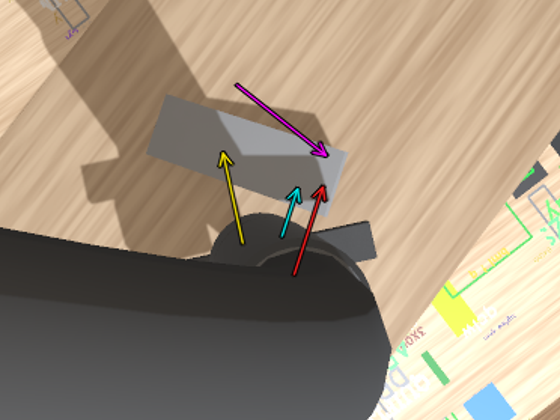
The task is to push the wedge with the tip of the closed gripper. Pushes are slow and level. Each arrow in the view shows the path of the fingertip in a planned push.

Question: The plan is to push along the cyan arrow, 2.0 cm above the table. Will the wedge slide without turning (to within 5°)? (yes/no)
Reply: no
